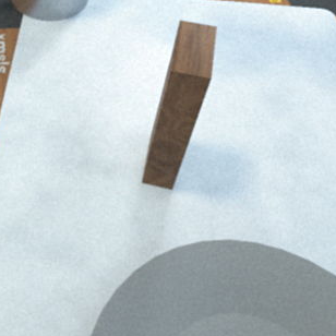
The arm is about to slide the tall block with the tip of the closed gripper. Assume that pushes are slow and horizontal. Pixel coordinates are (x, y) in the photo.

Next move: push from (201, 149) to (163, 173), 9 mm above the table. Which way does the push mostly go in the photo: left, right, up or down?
left

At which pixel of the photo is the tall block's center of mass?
(175, 111)

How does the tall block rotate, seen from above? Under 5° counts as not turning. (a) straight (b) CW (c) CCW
b
